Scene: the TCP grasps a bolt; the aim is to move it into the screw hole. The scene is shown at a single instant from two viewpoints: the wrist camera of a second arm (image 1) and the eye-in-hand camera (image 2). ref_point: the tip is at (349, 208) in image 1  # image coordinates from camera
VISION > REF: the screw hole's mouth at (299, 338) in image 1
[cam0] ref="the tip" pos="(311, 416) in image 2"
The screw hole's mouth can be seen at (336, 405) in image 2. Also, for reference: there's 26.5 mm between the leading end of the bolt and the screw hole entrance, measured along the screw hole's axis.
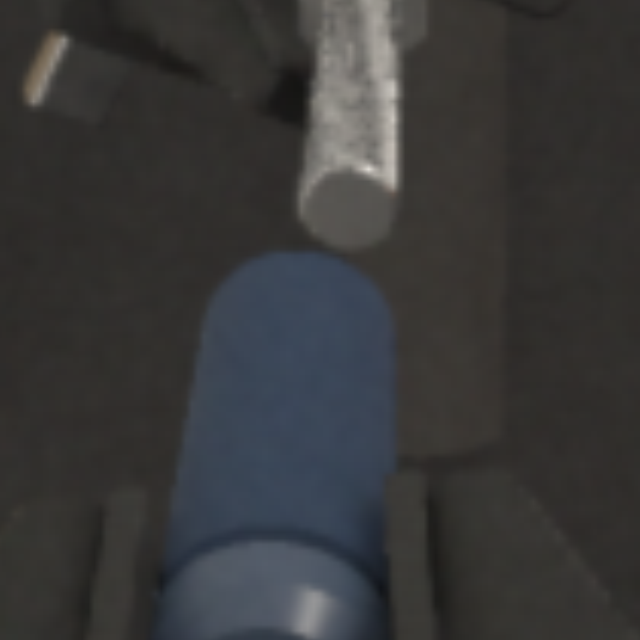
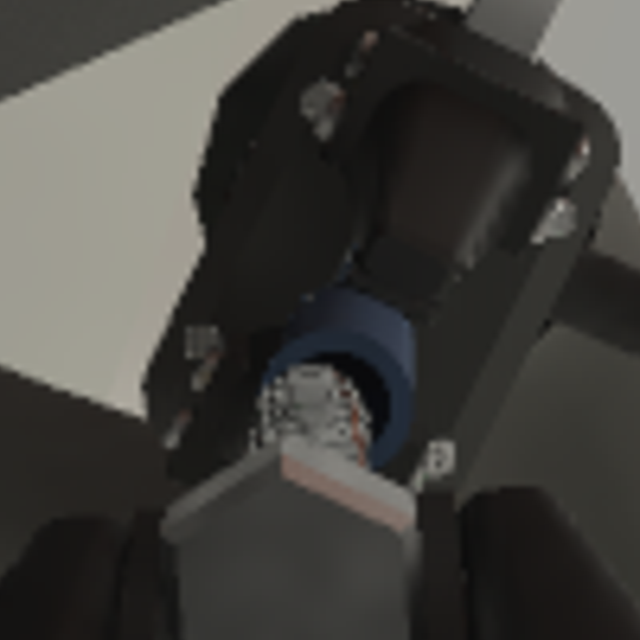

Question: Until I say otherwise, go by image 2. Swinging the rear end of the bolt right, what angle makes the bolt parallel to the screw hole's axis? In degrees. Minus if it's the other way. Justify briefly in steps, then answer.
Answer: Tip at (311, 416)
50 mm back along its center line: (295, 582)
If it were straight, that would be at (266, 578)
The difference has a component of 28.5 px right
At about 20.06 px/mm, that's 28.5 / 20.06 = 1.4 mm
Its rear end leans asin(1.4 / 50) = 2° that way, so its tip points left
Final answer: -2
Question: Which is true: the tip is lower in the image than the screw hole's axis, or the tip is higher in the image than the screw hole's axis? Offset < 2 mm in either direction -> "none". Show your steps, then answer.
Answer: Tip at (311, 416), screw hole at (336, 405)
Gap along the axis ≈ 26.5 mm
Pushed straight in, it lands at (325, 365)
Its miss has a component of 39.8 px toward the top of the picture
Scale that way ≈ 11.76 px/mm
Offset = 39.8 / 11.76 = 3.4 mm
Final answer: Higher
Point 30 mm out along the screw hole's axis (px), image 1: (315, 167)
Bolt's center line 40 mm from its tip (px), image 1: (361, 31)
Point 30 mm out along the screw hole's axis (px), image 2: (321, 471)
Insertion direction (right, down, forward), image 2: [-0.10, 0.05, 0.99]
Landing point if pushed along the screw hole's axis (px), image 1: (341, 365)
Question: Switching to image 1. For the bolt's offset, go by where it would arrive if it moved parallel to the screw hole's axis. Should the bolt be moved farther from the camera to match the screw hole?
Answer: No
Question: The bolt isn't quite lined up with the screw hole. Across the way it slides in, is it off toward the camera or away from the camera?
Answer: away
